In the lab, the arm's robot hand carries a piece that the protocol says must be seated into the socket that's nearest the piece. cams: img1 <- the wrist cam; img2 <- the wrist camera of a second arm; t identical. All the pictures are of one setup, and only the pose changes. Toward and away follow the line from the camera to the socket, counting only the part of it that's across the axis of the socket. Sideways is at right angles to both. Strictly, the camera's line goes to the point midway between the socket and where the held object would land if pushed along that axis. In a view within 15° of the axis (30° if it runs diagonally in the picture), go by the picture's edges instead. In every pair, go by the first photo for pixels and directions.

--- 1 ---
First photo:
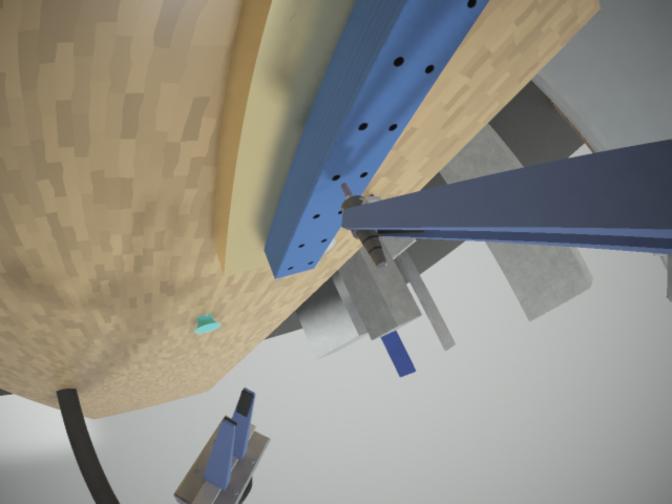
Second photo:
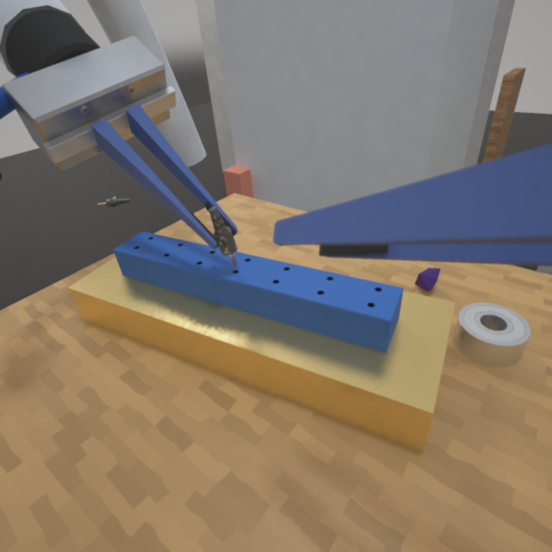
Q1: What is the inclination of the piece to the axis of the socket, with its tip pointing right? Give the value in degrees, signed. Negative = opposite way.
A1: +2.4
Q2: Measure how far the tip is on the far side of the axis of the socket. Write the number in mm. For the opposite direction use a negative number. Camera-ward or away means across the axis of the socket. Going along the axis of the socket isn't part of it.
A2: +0.9

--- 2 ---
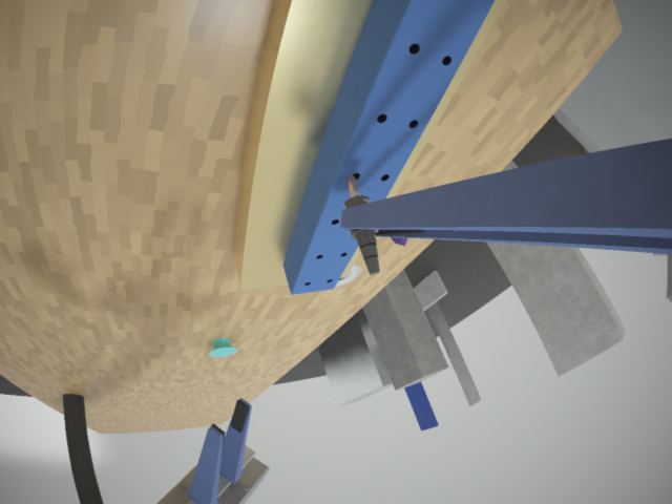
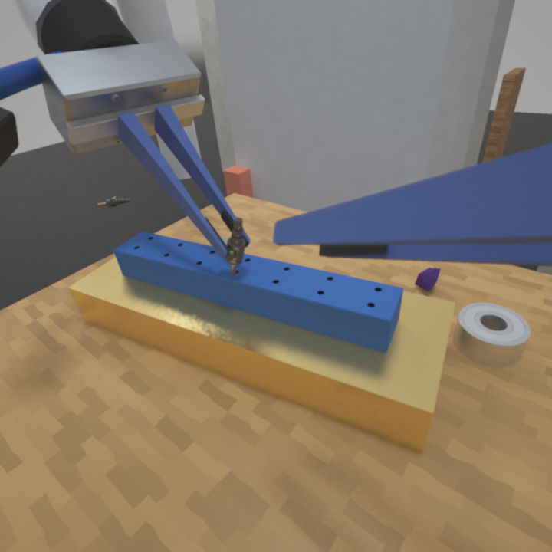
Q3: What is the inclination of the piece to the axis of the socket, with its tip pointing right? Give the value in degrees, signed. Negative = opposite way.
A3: +10.5
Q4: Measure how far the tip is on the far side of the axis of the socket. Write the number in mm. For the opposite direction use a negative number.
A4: -2.2
